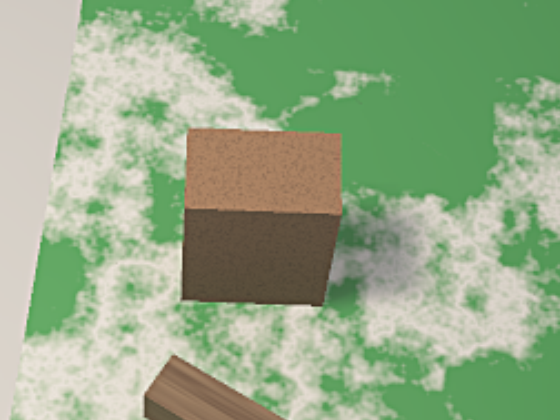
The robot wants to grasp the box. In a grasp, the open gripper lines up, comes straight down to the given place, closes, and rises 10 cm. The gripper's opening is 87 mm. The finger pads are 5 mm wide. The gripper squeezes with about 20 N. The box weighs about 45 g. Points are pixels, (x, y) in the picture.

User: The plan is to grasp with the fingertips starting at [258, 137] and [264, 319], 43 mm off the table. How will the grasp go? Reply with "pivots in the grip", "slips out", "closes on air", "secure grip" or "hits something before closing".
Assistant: secure grip
